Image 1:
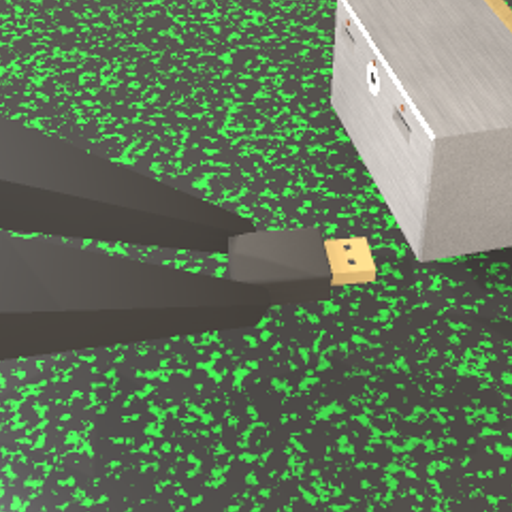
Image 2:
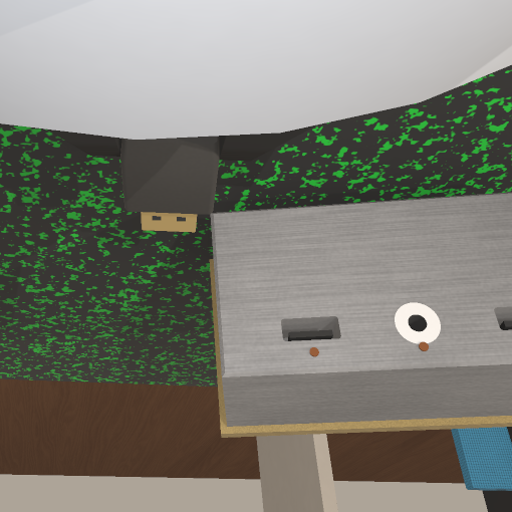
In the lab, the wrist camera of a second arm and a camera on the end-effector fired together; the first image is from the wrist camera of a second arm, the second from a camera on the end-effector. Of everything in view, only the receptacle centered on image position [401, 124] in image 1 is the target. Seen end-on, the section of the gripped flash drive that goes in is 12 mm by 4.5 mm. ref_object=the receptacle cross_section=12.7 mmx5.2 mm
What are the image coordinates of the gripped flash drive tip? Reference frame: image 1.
[370, 258]
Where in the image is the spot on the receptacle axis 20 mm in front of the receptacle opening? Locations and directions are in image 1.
[332, 134]
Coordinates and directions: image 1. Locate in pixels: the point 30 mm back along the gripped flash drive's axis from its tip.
[255, 269]
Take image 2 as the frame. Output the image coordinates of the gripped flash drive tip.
[168, 222]
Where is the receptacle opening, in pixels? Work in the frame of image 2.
[310, 328]
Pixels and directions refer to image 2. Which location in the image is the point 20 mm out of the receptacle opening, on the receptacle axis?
[317, 291]
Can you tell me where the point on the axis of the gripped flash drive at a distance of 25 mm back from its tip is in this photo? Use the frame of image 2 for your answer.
[170, 157]
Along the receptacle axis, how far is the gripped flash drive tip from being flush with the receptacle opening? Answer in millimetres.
18.1 mm
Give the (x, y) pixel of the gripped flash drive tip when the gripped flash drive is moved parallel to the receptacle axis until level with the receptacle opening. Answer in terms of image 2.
[176, 260]
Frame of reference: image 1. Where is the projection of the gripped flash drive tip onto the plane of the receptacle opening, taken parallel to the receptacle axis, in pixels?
[435, 247]
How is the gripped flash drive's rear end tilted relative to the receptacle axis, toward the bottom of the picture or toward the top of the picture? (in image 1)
up
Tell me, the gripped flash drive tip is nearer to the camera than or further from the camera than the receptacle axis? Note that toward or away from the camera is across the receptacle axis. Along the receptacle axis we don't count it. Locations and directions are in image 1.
nearer
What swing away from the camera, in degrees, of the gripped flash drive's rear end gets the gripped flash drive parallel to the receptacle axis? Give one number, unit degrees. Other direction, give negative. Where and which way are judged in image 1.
-4
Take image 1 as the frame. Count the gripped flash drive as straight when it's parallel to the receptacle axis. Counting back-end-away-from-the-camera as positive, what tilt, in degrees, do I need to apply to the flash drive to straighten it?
-4 degrees
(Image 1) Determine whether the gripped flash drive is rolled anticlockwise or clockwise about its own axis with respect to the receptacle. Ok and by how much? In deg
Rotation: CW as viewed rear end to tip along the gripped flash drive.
clockwise, 4 deg
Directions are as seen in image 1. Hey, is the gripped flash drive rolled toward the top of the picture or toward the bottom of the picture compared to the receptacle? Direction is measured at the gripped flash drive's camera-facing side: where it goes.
down
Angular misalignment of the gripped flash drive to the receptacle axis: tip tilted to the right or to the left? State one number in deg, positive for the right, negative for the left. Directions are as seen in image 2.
-6
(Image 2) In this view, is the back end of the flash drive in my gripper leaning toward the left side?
No
